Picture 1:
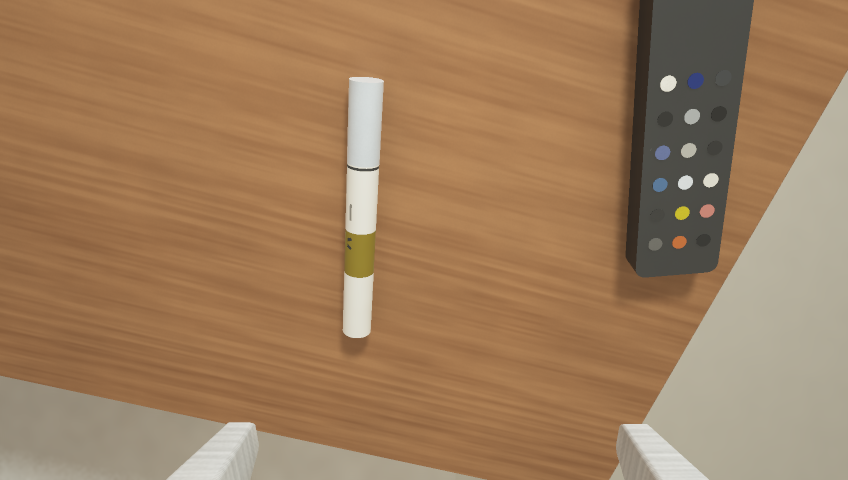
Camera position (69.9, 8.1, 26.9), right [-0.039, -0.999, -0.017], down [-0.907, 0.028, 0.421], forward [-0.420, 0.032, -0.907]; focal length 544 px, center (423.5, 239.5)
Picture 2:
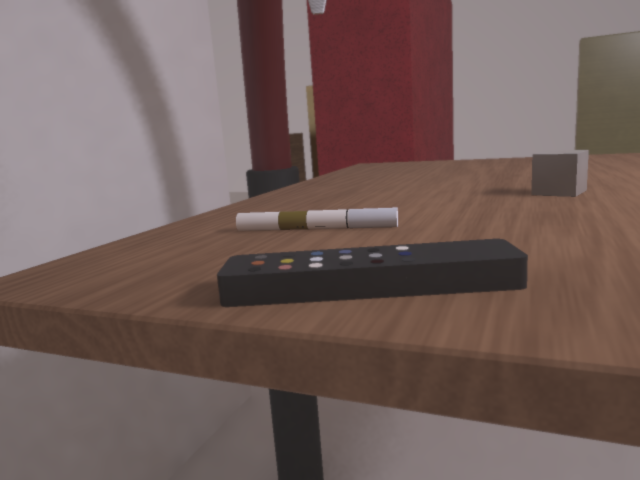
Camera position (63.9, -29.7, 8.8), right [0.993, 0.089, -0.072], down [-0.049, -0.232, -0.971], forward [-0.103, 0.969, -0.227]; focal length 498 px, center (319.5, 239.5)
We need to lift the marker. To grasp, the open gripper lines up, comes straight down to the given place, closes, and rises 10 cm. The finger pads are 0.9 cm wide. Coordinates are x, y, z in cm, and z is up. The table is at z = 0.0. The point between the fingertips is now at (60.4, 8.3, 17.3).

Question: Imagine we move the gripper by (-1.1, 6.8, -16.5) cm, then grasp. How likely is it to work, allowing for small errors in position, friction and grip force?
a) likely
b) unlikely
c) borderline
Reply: c

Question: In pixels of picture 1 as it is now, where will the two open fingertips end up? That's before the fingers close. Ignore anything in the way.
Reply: (224, 217) and (385, 216)
